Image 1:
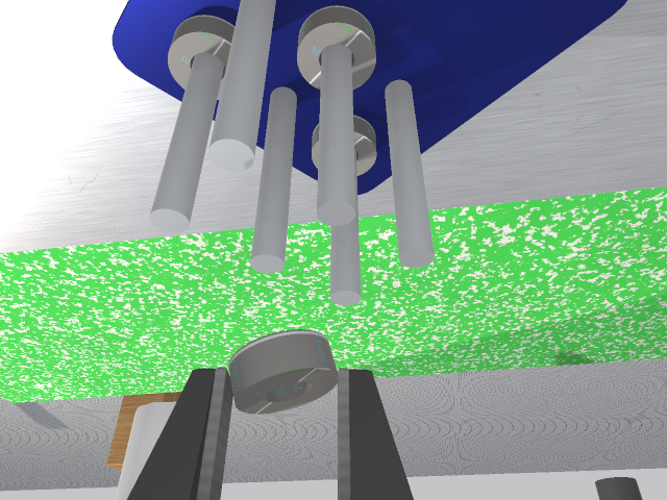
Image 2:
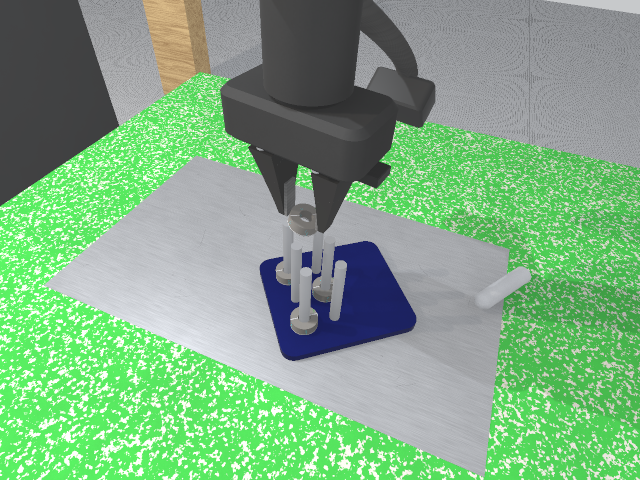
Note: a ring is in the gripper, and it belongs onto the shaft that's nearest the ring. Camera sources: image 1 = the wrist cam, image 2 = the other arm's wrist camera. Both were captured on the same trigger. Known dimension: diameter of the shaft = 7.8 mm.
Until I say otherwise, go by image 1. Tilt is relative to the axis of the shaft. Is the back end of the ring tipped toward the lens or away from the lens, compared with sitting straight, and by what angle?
Toward the lens, 2°
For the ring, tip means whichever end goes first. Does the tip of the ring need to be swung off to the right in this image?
Yes.
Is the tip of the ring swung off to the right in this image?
No.
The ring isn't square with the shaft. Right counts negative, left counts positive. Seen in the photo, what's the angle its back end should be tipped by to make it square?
16°
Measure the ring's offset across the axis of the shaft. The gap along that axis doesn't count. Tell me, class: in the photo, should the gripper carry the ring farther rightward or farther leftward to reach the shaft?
It should carry it farther leftward.
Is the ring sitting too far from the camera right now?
No
